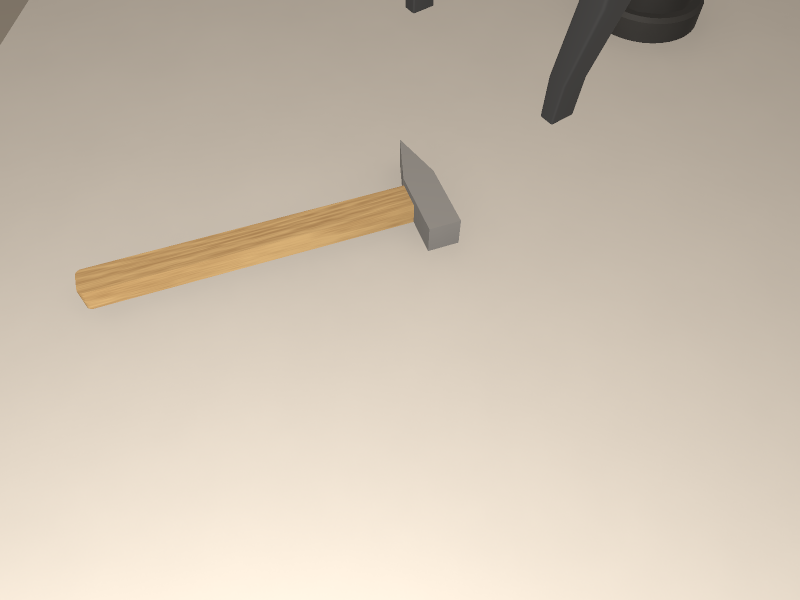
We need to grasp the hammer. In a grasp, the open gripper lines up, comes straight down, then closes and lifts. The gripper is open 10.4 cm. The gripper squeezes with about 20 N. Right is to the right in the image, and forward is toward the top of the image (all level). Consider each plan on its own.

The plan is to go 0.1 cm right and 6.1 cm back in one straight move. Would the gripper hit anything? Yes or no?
No

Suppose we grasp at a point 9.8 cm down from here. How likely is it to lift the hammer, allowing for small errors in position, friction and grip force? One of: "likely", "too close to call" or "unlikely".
unlikely

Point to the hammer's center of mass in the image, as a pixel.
(401, 206)

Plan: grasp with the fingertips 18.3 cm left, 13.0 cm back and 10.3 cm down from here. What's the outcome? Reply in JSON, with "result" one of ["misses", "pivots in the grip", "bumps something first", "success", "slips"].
{"result": "bumps something first"}

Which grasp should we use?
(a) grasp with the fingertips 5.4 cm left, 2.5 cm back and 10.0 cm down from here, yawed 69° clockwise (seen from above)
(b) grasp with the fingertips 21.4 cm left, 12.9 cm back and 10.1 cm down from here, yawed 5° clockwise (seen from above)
(a)

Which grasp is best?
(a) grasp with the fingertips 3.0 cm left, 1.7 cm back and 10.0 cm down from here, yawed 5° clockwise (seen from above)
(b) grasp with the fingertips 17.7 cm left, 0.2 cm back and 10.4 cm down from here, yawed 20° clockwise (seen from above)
(a)
